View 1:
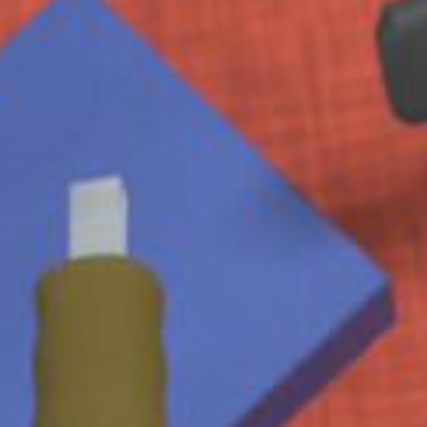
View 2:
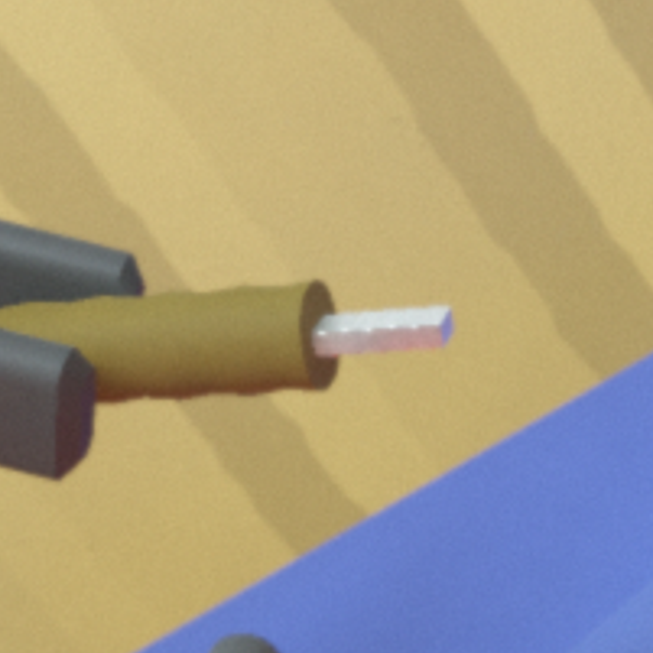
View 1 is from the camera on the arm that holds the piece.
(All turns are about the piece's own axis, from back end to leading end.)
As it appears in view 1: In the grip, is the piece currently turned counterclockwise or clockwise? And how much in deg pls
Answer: counterclockwise, 12.6°

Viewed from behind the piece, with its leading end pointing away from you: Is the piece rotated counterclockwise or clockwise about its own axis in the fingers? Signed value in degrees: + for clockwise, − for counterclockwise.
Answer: -12.6
